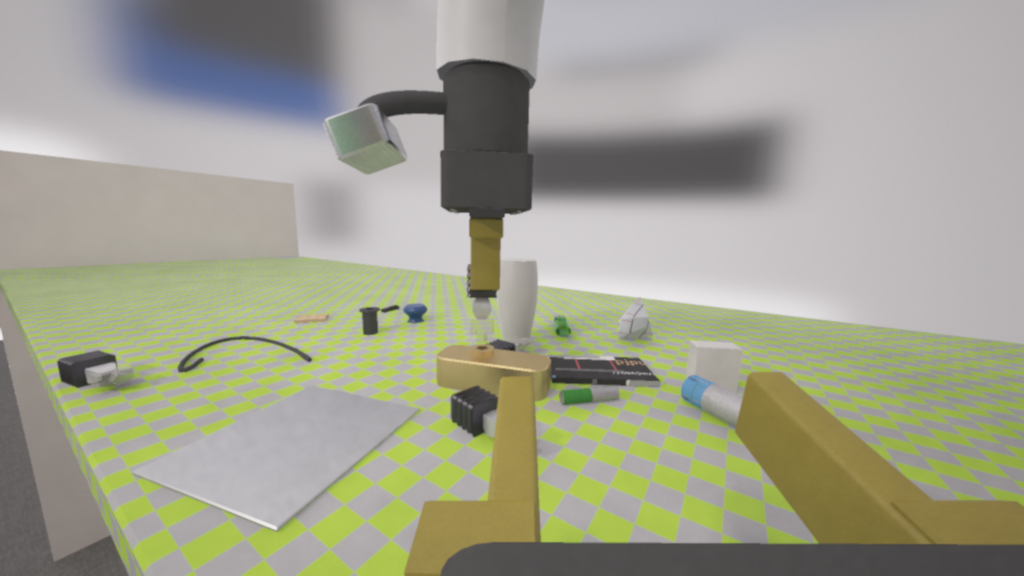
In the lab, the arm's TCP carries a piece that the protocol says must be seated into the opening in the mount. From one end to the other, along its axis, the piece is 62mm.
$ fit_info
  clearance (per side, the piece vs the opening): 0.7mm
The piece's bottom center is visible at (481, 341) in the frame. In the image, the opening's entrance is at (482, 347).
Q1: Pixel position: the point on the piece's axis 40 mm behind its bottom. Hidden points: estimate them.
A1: (481, 292)
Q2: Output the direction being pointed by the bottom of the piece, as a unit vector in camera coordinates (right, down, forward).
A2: [-0.02, 0.99, 0.17]
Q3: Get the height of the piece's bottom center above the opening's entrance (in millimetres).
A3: 6 mm
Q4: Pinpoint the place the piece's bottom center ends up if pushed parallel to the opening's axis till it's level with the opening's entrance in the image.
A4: (481, 349)
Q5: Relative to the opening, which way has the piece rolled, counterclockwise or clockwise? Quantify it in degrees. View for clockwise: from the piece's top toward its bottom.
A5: Can't tell exactly from this view: somewhere between 3° clockwise and 39° counterclockwise. A closer look or another angle would help.
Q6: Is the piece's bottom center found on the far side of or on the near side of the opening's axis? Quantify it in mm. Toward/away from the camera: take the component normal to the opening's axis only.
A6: Unclear from this view: somewhere between 11 mm to the near side and 0 mm. A closer look or another angle would help.
